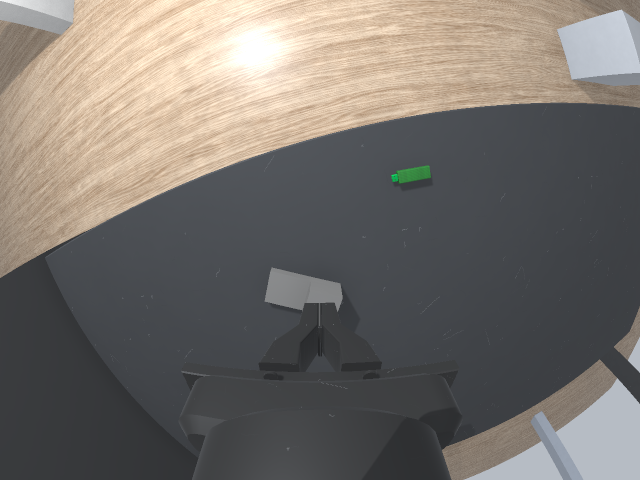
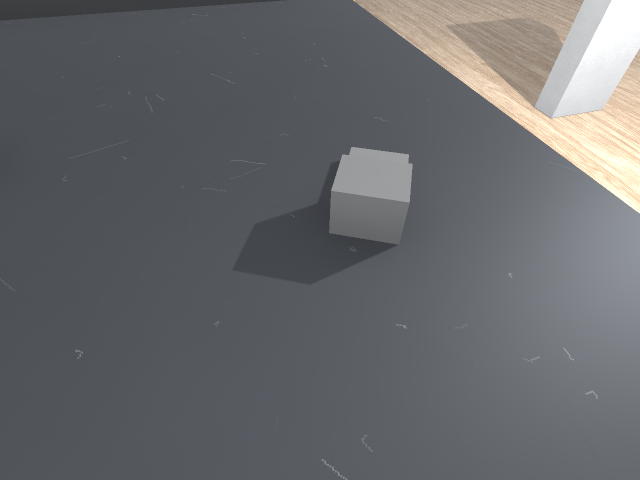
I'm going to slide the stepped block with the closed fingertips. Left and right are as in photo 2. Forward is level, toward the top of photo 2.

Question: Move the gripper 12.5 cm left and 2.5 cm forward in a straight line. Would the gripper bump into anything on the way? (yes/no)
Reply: no
